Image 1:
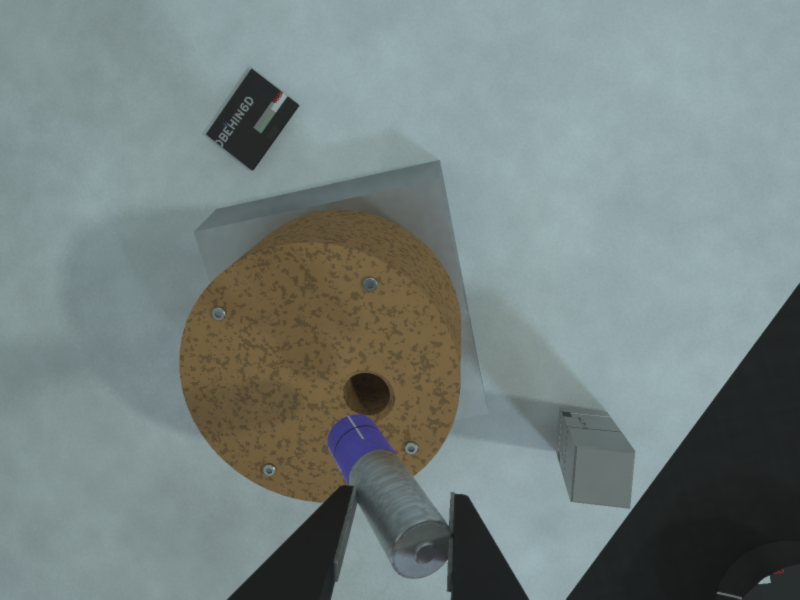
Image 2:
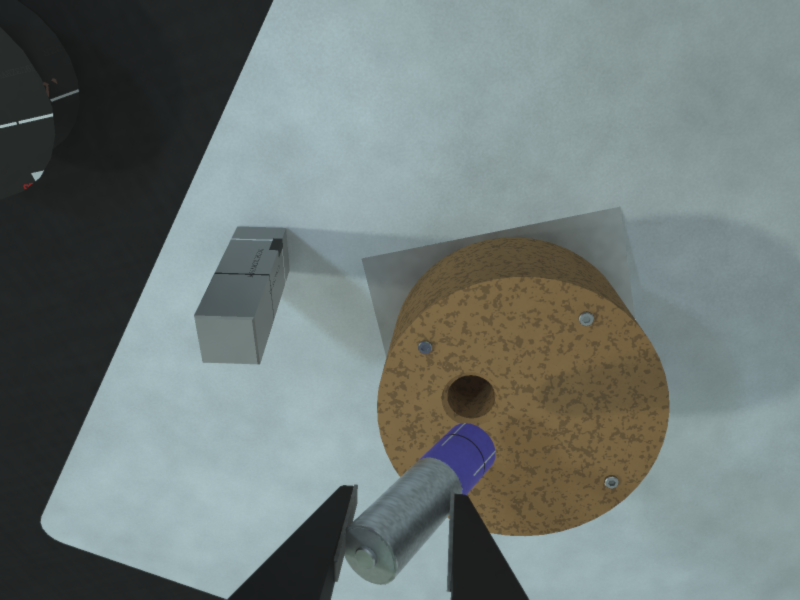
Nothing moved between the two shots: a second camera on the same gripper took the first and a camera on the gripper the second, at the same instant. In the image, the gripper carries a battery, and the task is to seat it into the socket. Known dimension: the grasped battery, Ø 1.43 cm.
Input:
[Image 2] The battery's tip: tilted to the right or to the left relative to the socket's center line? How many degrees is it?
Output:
26.2 deg right

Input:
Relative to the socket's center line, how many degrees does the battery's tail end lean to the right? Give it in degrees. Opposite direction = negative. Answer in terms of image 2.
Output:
-26.2

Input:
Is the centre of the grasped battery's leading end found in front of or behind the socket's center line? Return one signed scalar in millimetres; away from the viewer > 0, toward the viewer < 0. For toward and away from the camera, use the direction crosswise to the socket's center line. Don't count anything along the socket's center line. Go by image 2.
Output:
0.8

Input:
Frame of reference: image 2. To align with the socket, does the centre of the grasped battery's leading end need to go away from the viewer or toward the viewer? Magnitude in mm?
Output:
0.8 mm toward
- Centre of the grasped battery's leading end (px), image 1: (352, 437)
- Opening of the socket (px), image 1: (365, 396)
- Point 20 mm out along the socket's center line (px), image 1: (355, 428)
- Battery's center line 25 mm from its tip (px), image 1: (383, 486)
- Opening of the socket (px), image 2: (471, 399)
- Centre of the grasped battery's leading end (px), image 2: (471, 446)
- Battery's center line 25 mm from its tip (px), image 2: (426, 494)
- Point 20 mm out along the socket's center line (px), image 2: (471, 432)
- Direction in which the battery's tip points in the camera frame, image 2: [0.52, -0.28, 0.81]
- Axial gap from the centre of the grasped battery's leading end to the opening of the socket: 26.4 mm
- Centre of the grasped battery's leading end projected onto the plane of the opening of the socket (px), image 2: (470, 401)
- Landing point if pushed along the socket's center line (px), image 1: (365, 394)
